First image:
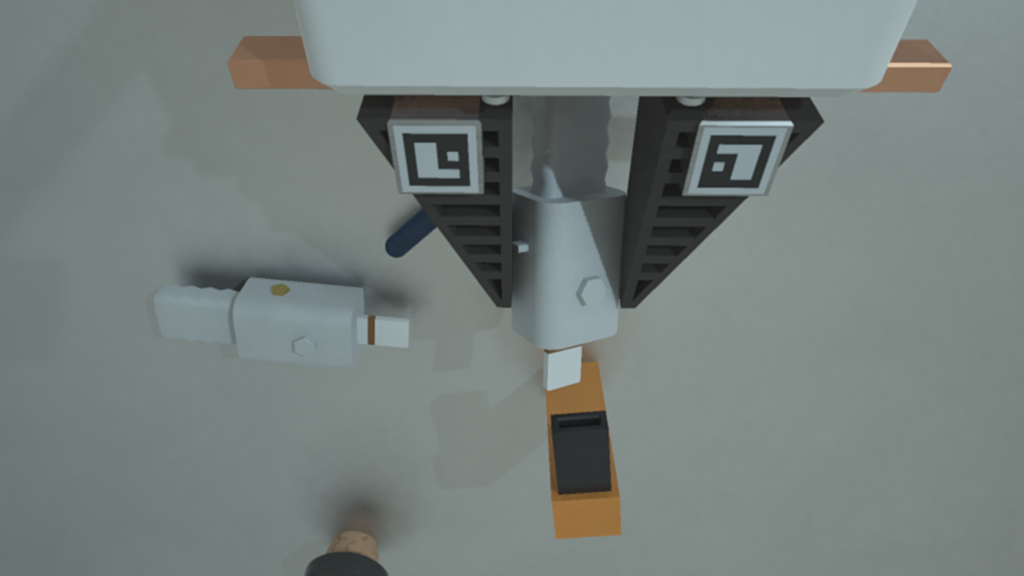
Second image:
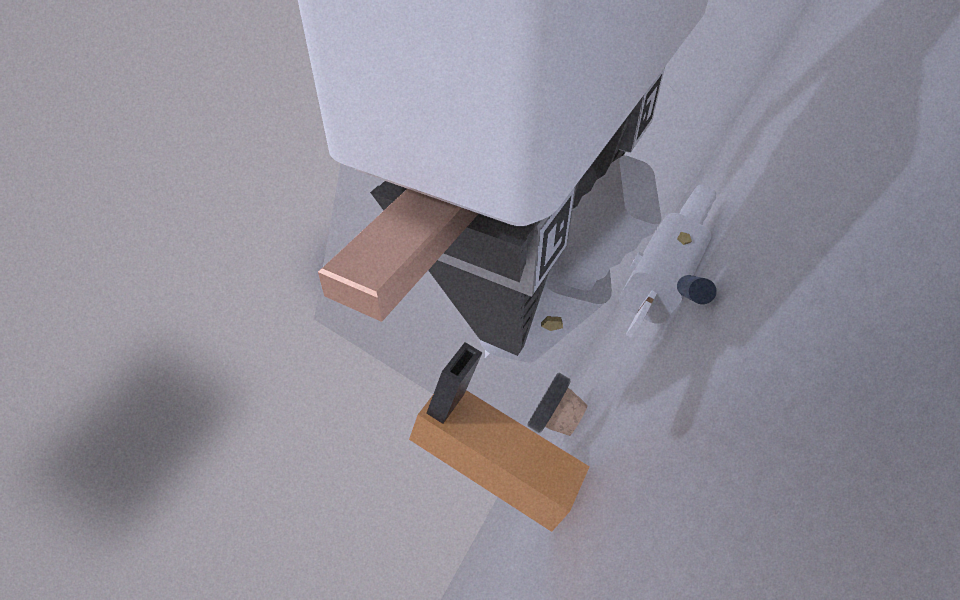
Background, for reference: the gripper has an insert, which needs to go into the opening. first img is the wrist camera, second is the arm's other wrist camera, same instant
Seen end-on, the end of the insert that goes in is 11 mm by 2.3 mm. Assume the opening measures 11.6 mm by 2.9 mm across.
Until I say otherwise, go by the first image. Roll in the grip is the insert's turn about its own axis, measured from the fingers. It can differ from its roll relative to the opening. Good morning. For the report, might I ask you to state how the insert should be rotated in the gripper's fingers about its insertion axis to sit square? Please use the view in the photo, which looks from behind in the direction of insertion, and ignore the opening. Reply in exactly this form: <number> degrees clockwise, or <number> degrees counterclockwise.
30 degrees clockwise
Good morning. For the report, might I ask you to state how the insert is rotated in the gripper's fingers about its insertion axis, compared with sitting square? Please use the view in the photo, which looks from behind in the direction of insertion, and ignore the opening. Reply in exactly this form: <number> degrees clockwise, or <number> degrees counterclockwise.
30 degrees counterclockwise
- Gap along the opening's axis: 9.9 mm
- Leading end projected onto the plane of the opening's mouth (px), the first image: (564, 410)
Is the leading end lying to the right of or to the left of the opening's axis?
Left
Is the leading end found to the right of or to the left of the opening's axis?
Left
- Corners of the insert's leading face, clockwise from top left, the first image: (543, 387), (574, 378), (579, 382), (548, 390)
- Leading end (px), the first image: (561, 384)
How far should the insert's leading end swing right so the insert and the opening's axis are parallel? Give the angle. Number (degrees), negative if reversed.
6
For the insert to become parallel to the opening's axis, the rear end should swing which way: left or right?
Left
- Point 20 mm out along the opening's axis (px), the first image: (574, 367)
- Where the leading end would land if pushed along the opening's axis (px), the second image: (480, 361)
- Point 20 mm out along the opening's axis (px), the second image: (478, 323)
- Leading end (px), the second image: (488, 344)
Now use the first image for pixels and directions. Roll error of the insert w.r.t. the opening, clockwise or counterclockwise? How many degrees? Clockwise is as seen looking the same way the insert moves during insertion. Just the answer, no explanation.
30° counterclockwise
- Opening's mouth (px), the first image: (579, 421)
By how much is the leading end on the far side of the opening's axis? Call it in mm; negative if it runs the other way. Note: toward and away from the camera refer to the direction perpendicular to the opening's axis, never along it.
4.8
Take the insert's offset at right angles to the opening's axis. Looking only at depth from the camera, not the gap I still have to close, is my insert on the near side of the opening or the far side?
It's on the far side.
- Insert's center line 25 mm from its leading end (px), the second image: (522, 309)
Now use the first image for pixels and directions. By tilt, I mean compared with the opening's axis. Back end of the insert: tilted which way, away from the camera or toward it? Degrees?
Away from the camera, 13°
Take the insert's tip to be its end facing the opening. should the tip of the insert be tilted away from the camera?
yes
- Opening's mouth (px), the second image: (462, 361)
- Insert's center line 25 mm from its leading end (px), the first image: (564, 301)
